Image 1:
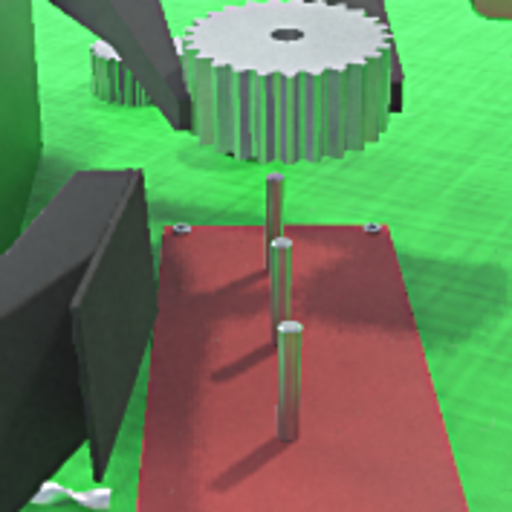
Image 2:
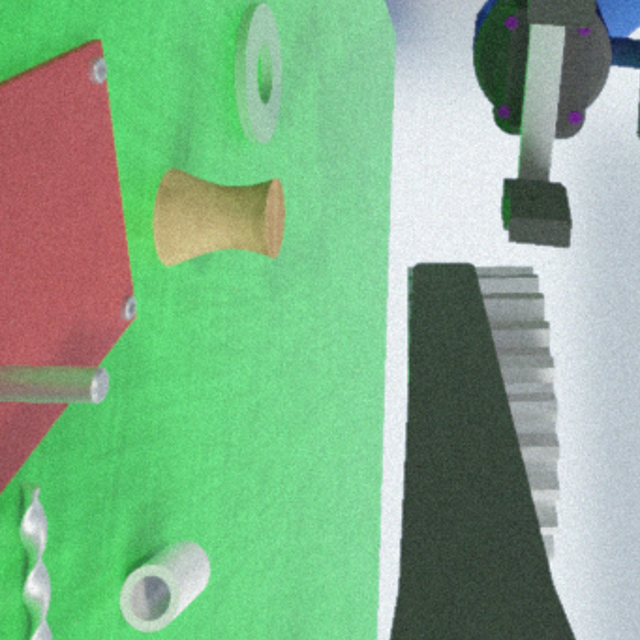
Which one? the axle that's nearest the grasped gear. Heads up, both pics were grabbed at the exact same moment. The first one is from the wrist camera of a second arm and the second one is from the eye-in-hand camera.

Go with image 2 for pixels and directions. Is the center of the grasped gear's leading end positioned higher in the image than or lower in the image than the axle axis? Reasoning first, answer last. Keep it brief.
Leading end at (407, 413), axle at (102, 385)
Gap along the axis ≈ 44.1 mm
Pushed straight on, it lands at (93, 405)
Its miss has a component of 20.9 px down in the image
Scale that way ≈ 7.51 px/mm
Offset = 20.9 / 7.51 = 2.8 mm
Final answer: Lower

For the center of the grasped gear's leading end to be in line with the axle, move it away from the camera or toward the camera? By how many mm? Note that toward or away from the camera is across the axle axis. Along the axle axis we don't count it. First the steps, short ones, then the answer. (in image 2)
Image 2: leading end at (407, 413), axle at (102, 385)
Image 1: leading end at (287, 119), axle at (290, 325)
Let g be the gap along the axis, d the offset away from image 2's camera, and s the offset downward in image 2
s ≈ 2.8 mm
In image 2 it looks 39.6 mm out along the axis: 0.92 g + 0.4 d = 39.6
In image 1 it looks 40.3 mm out along the axis: 0.88 g - 0.4 d + 0.25 s = 40.3
Solving: g = 44.0 mm, d = -2.2 mm
Final answer: Away, 2.2 mm

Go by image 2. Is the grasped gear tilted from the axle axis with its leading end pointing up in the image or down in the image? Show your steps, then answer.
Leading end at (407, 413)
10 mm back along its center line: (479, 411)
If it were straight, that would be at (480, 414)
The difference has a component of 2.9 px up in the image
At about 7.73 px/mm, that's 2.9 / 7.73 = 0.4 mm
Its back end leans asin(0.4 / 10) = 2° that way, so its leading end points down in the image
Final answer: Down

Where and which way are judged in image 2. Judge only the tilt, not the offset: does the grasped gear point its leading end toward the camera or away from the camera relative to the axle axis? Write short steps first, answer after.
If it were straight, the grasped gear would be seen about 85° from end-on
It's seen about 90° from end-on
Its back end leans 90 - 85 = 5° away from the camera, so its leading end points toward the camera
Final answer: Toward
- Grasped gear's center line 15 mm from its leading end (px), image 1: (287, 47)
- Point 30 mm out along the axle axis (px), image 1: (292, 192)
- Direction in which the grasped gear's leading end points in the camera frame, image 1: [0.00, 0.85, 0.53]
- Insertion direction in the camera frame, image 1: [-0.01, 0.89, 0.45]
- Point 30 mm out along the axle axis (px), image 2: (310, 389)
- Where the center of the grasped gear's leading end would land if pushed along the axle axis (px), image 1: (284, 317)
